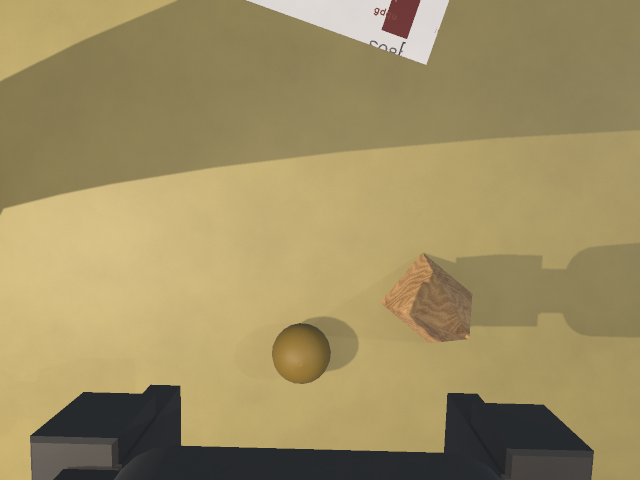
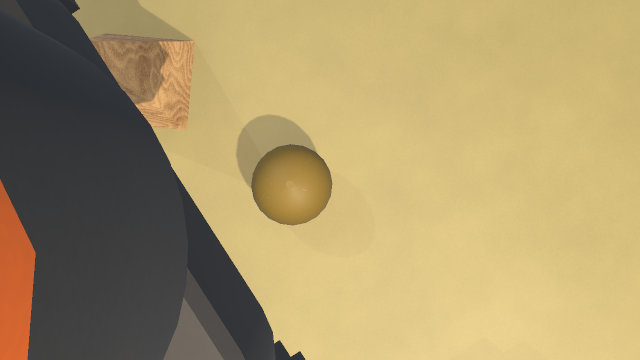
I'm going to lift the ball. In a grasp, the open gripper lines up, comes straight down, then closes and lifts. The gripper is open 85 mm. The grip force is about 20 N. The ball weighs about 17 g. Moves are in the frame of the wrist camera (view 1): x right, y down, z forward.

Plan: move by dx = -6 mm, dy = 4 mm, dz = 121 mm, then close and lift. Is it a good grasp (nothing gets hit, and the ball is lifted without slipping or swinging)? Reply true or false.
false
